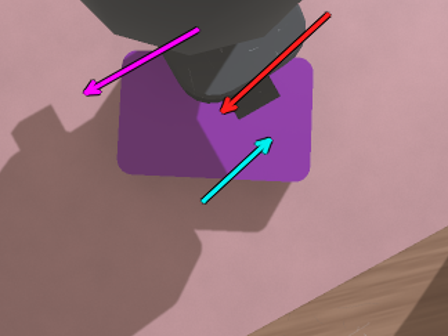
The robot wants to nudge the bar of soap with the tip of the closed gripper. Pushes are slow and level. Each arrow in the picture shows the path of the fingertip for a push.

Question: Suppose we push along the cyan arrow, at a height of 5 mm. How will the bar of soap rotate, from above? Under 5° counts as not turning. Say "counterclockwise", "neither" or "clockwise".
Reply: counterclockwise
